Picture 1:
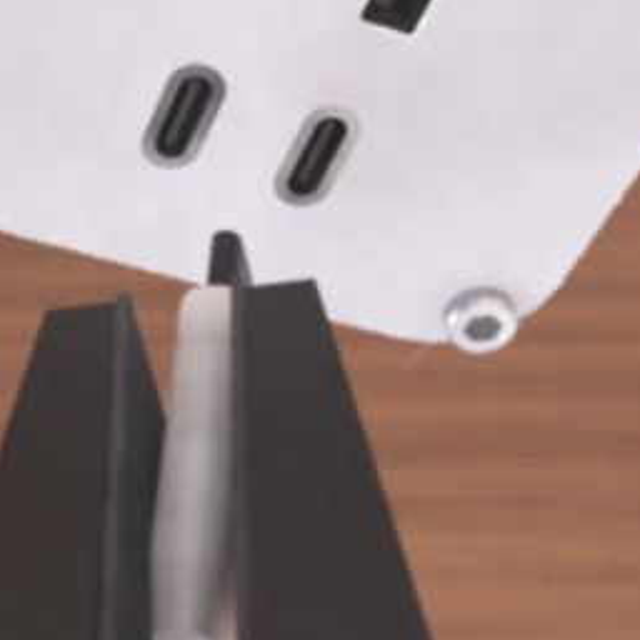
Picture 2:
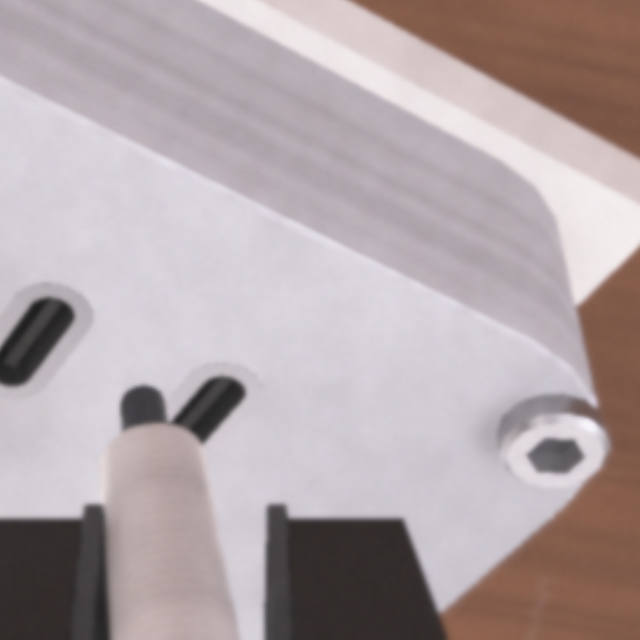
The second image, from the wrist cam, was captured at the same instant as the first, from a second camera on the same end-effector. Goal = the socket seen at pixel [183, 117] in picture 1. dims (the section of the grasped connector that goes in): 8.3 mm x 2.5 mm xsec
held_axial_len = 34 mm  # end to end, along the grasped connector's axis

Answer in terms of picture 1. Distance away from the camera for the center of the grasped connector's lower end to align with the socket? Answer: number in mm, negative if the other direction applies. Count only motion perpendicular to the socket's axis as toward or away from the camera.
-8
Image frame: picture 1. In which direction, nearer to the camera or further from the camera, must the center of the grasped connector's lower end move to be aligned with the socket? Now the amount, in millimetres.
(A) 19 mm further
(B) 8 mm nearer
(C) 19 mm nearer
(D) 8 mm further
B
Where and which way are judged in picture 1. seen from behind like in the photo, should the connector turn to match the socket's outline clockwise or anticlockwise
clockwise
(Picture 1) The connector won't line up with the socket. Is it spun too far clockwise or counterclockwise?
It's spun 31° too far counterclockwise.
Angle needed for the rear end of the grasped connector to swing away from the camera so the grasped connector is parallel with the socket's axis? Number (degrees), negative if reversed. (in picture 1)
-15
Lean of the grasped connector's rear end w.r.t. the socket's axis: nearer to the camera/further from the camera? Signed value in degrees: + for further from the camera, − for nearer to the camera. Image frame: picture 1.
+15
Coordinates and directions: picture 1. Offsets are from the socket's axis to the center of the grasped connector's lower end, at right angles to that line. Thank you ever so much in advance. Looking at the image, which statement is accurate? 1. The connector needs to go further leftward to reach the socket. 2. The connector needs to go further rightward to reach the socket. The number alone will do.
1
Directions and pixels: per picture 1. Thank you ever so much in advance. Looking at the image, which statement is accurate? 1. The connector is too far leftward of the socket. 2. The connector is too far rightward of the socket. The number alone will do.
2
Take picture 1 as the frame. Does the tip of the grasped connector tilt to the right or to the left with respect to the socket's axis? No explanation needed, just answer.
Right
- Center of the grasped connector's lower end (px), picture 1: (232, 257)
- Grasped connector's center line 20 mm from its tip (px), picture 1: (209, 475)
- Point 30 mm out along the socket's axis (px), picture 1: (193, 367)
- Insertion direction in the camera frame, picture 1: [-0.01, -0.66, 0.75]
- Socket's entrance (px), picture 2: (199, 417)
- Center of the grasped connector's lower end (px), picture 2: (143, 446)
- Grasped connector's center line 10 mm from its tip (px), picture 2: (159, 566)
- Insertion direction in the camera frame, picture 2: [0.05, -0.57, 0.82]
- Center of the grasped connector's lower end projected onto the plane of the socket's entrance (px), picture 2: (157, 326)
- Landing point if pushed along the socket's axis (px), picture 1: (227, 187)
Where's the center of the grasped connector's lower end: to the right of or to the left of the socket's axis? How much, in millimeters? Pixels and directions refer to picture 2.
3 mm left
